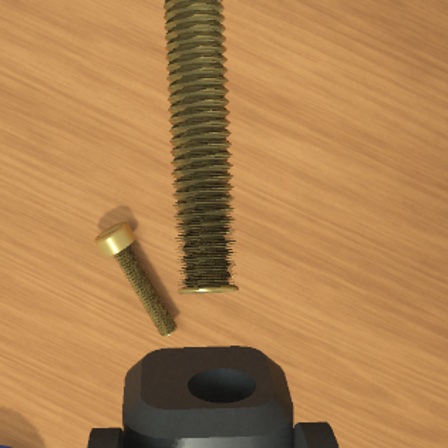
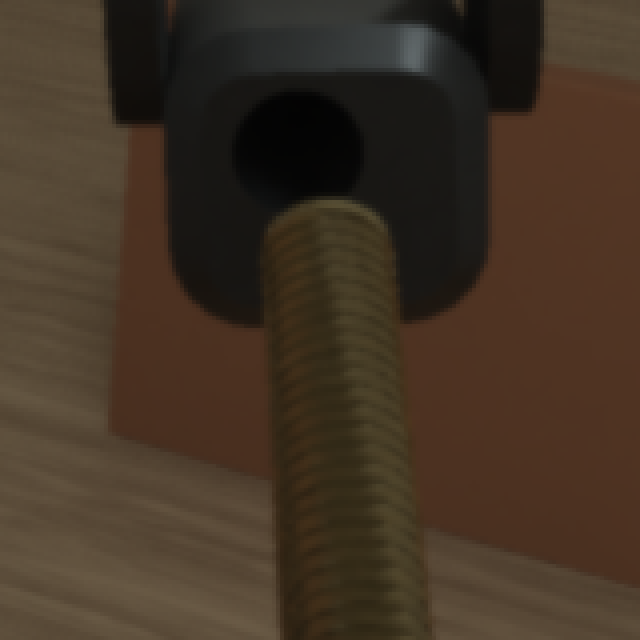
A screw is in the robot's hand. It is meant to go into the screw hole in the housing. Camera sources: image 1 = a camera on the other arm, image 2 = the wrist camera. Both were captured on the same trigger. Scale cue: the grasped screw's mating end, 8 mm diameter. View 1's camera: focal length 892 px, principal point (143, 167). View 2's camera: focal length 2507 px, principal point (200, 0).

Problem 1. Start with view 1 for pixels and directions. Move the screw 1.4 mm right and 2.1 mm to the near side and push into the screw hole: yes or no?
No. Swing the screw's back end 23° to the near side, pivoting on its tip. Then make that move, and slide it straight in.
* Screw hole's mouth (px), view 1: (221, 385)
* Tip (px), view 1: (208, 292)
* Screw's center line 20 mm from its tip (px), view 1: (200, 133)
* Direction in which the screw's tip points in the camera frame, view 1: [0.04, 0.99, -0.13]
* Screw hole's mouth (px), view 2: (298, 153)
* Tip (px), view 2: (326, 245)
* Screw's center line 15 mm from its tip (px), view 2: (340, 429)
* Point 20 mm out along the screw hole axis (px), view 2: (307, 259)
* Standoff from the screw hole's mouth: 11.6 mm
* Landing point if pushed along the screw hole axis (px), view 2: (319, 185)
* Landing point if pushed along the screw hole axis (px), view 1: (210, 376)
